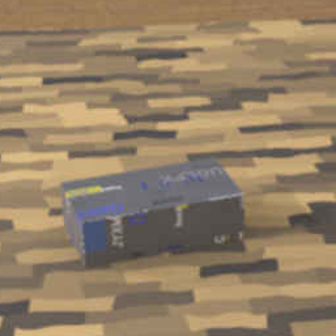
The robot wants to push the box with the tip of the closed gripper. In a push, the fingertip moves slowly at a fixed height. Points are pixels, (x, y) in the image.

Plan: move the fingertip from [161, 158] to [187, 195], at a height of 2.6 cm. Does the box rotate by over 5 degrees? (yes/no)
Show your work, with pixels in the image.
In the image, it goes mostly down.
The center of mass is at [152, 210]. Projected to the push's height, it's at [152, 200].
The push's line passes right of the center of mass.
Pushing down, right of the center of mass, turns it clockwise.
Answer: yes
